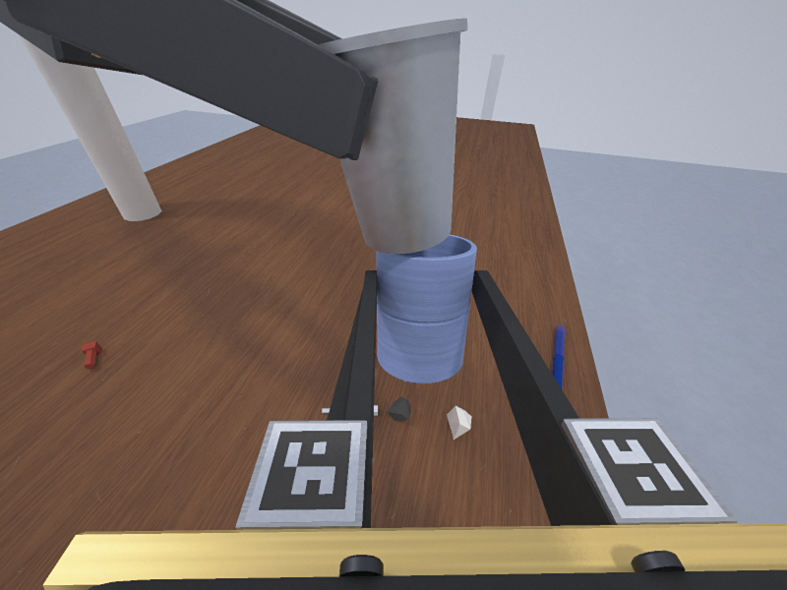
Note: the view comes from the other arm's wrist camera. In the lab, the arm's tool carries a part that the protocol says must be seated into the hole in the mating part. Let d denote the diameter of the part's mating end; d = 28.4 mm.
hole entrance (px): (425, 243)
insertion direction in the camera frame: [-0.01, 0.91, 0.42]
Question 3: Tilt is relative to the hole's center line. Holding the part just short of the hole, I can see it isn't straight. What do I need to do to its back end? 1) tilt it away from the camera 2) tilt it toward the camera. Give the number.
1
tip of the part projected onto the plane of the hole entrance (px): (406, 246)
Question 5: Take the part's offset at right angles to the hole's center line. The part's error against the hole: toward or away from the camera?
Toward
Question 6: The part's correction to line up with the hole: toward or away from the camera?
Away
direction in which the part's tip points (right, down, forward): [0.15, 0.79, 0.60]
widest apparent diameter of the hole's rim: 89 px
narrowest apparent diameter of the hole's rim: 24 px
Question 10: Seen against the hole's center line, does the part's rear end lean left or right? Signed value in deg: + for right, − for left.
-8
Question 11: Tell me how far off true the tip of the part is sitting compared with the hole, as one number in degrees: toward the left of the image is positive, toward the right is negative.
-8°
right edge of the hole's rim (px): (471, 244)
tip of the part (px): (407, 231)
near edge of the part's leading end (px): (406, 253)
